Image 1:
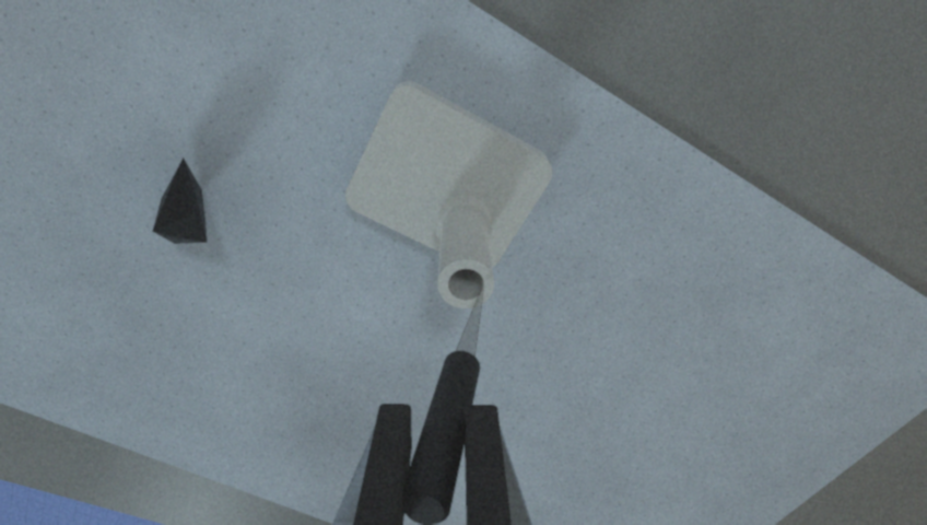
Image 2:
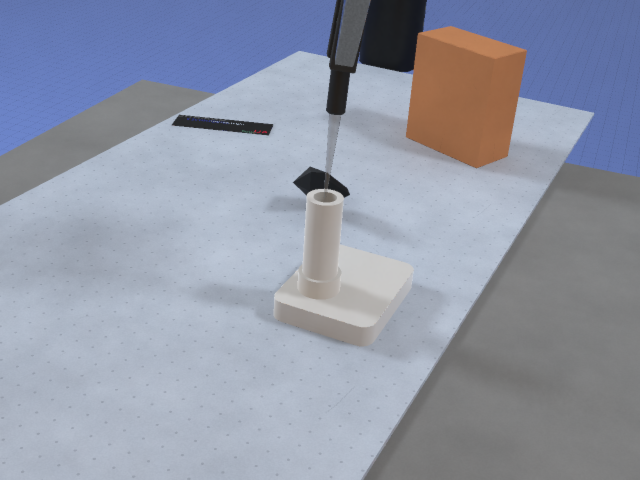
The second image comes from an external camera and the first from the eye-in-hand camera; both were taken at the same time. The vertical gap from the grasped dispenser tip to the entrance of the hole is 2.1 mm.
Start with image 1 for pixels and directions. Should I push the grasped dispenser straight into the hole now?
Not yet. Swing the grasped dispenser's back end 9° right and 4° away from the camera, pivoting on its leading end. Move the grasped dispenser 5.3 mm left. Then guide it straight in.
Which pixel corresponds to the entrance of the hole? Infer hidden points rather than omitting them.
(465, 284)
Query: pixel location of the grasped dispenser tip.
(482, 289)
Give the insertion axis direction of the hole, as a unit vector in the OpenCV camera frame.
[0.00, -0.46, 0.89]
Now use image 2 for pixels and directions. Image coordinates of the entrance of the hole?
(325, 197)
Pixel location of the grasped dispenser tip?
(324, 198)
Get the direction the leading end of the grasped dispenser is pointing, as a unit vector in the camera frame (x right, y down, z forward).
[-0.12, 0.94, 0.33]
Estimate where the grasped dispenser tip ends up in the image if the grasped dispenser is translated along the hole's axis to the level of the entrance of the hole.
(324, 201)
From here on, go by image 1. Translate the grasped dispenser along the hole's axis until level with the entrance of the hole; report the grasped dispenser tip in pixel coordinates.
(482, 286)
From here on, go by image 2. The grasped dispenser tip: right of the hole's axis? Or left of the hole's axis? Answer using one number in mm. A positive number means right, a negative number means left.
-0.2
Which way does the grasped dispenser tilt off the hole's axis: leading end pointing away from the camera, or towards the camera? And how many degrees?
Towards, 10°
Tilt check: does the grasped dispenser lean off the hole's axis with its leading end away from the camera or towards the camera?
Towards
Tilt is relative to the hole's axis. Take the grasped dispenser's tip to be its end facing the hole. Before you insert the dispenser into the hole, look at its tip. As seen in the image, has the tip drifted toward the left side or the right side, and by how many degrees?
The left side, 3 degrees
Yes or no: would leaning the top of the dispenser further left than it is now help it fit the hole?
yes
